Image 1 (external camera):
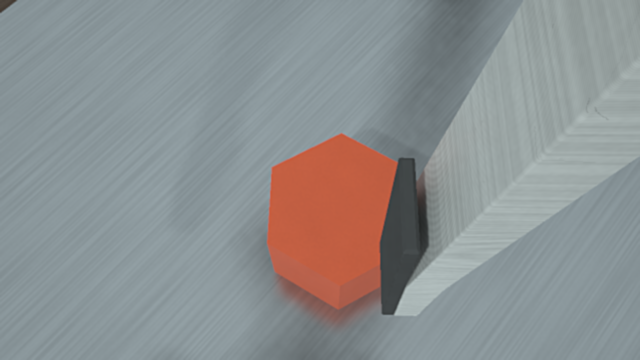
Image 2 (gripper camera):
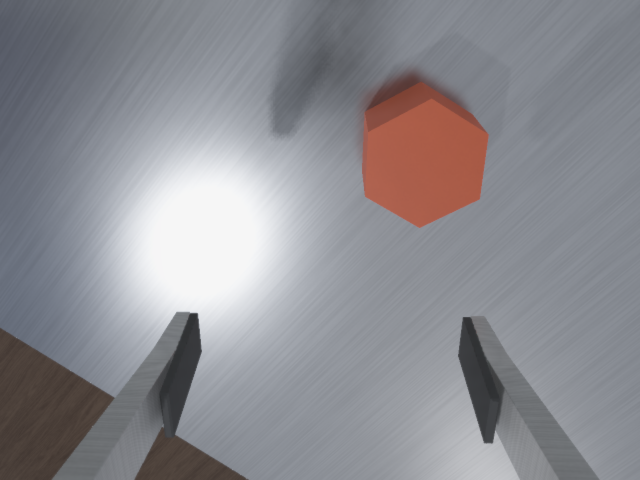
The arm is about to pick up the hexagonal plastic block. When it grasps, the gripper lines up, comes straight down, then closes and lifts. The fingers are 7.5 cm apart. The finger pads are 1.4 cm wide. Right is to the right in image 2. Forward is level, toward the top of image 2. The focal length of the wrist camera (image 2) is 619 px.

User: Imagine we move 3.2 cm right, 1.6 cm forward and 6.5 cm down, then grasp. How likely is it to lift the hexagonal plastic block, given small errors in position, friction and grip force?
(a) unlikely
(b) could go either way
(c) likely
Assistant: b
